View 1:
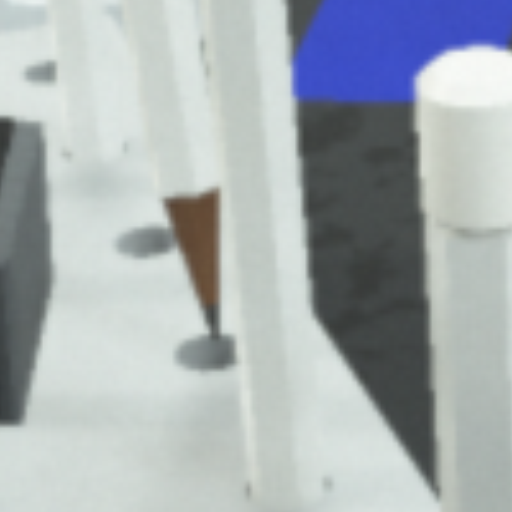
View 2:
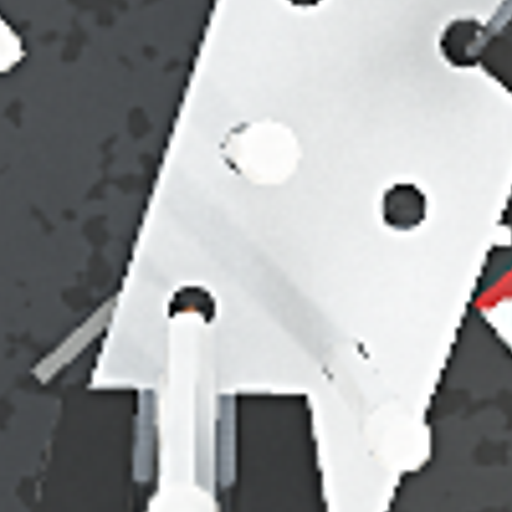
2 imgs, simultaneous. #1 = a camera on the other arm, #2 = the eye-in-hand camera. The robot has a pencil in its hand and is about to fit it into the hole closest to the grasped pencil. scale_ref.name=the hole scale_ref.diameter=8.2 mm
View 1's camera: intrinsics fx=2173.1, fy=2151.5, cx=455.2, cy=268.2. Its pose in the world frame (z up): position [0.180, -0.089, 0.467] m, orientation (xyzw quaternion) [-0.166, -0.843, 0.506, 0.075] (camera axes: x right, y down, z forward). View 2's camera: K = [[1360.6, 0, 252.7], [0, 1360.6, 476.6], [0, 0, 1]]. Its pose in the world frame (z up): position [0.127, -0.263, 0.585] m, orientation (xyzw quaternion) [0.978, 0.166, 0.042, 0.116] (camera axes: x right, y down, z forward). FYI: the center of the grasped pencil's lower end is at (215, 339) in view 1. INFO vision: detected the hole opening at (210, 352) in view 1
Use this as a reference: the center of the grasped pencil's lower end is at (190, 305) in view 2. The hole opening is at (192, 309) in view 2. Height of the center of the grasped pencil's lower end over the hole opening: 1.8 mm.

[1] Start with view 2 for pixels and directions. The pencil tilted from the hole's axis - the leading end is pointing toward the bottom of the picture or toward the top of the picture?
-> up

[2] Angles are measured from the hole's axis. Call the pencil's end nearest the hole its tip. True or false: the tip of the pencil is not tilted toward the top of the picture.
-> False
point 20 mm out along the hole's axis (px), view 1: (192, 189)
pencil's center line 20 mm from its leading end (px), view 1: (186, 168)
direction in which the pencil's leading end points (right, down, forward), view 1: [0.11, 0.92, 0.38]
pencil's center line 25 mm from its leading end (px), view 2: (188, 344)
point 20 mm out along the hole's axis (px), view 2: (192, 324)
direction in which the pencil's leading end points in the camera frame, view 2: [-0.03, -0.36, 0.93]
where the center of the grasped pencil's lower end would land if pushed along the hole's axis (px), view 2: (190, 304)
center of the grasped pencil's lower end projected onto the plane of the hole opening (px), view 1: (217, 353)
